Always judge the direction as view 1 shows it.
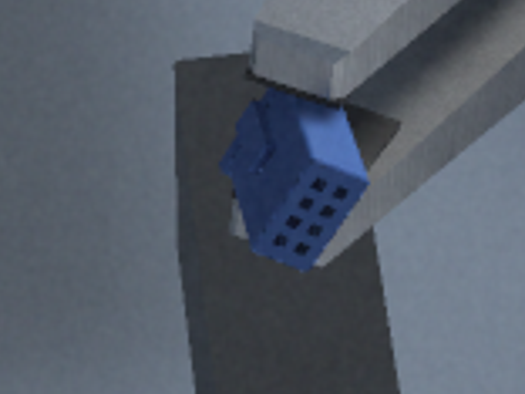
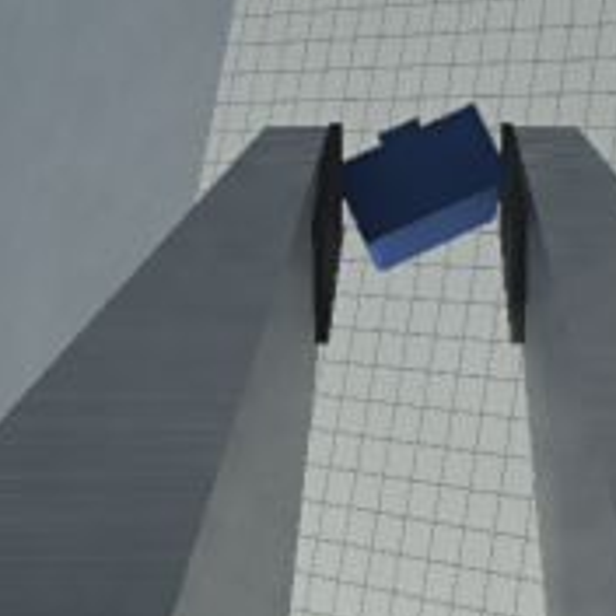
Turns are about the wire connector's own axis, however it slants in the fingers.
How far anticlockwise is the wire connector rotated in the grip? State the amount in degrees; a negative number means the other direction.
-25
